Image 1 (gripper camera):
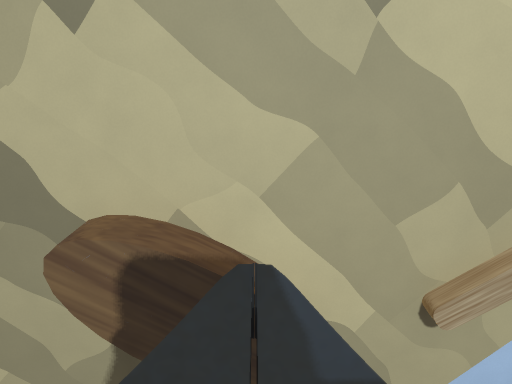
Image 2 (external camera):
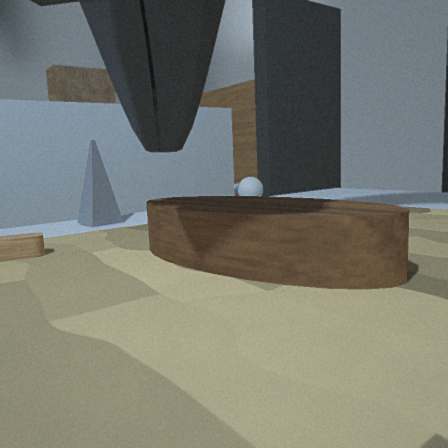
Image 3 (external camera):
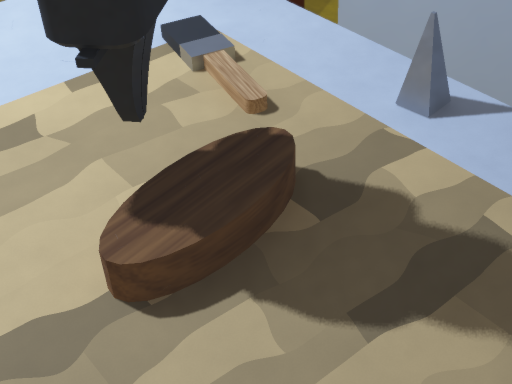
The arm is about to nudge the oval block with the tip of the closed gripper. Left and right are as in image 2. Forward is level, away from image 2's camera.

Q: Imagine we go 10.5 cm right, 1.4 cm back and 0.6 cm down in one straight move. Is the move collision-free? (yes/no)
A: yes
